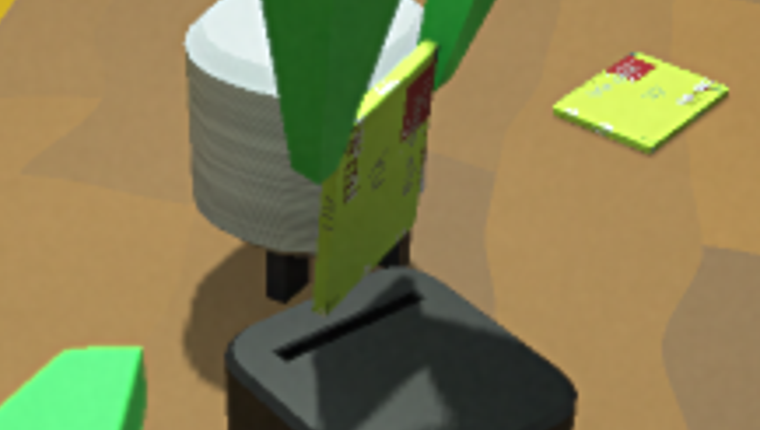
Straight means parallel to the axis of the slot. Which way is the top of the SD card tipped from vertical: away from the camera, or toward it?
toward
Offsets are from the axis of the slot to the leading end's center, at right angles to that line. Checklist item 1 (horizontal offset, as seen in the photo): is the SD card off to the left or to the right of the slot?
Right
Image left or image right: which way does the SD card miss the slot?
Image right
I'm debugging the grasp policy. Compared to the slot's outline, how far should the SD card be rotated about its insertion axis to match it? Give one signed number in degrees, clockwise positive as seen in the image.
20°
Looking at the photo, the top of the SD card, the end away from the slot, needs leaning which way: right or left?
left
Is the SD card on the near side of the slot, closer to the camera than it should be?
No
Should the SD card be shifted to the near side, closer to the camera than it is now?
Yes
